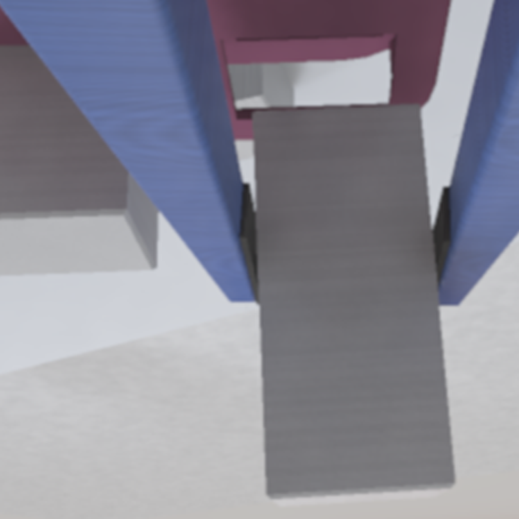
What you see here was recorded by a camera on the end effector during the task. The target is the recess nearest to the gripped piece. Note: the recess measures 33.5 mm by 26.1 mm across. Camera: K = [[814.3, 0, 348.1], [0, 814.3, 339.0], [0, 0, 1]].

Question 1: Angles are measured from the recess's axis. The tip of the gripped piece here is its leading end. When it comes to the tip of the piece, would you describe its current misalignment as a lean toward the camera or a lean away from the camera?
Toward
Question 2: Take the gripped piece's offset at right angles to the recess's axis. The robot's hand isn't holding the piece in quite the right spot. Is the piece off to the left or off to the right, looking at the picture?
It's off to the right.
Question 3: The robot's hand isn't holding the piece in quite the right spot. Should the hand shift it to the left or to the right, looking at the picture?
It should shift it to the left.
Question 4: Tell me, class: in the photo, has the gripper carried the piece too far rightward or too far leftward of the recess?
It has carried it too far rightward.
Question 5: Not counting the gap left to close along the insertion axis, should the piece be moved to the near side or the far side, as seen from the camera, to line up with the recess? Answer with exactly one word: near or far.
near
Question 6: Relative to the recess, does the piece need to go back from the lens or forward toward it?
Forward toward the lens, 6 mm.
